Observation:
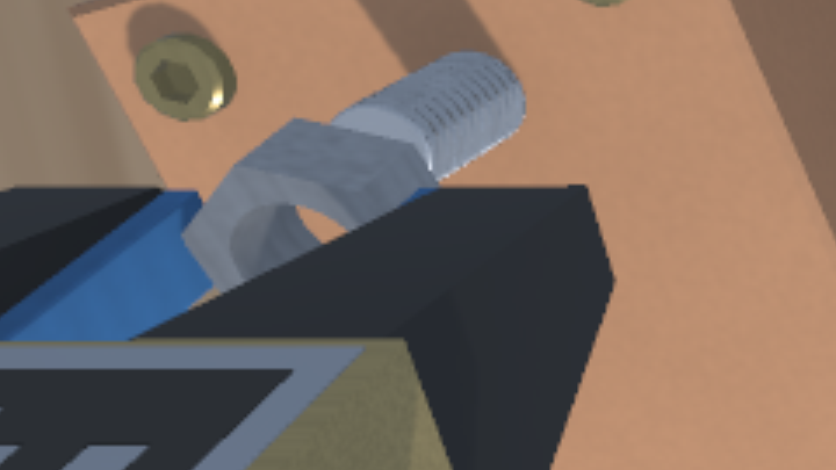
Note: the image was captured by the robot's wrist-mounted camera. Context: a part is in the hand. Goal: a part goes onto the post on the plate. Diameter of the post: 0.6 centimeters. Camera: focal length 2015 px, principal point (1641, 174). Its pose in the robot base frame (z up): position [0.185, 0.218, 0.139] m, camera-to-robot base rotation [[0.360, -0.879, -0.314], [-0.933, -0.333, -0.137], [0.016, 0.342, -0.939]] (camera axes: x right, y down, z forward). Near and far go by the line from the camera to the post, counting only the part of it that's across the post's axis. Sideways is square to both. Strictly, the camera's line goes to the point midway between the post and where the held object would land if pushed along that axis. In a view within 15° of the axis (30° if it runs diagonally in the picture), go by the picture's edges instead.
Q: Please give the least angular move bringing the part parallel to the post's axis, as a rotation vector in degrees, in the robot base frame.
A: [-2, 9, 0]
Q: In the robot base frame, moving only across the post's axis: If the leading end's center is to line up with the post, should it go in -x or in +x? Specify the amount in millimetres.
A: 2.1 mm -x
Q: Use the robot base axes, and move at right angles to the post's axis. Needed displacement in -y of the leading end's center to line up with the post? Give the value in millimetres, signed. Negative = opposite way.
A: -4.3
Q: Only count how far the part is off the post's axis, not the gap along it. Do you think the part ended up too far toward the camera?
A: Yes
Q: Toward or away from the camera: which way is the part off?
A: Toward the camera
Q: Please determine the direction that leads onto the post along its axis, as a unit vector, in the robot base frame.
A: [0.00, 0.00, -1.00]
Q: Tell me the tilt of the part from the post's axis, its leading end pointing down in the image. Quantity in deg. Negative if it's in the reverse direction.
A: -7
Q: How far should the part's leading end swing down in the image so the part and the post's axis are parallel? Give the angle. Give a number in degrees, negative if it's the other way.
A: 7
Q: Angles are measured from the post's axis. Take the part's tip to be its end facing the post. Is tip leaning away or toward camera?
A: toward
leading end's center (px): (361, 209)
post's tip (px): (376, 154)
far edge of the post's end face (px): (335, 179)
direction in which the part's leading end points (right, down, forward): [0.00, -0.49, 0.87]
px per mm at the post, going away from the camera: 16.6
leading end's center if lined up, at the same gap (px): (267, 218)
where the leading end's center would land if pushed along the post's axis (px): (463, 146)
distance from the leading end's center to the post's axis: 4.8 mm
